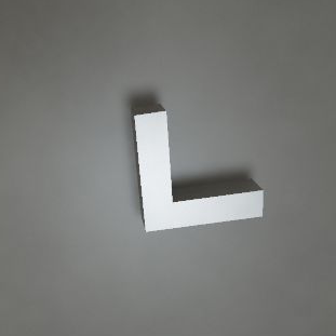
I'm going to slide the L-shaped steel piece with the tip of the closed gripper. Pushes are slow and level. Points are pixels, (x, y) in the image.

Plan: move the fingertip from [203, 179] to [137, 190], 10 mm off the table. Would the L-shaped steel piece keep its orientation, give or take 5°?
Yes.

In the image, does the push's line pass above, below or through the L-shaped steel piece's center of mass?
Through it

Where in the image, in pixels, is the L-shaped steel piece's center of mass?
[178, 183]

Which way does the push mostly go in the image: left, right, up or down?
left
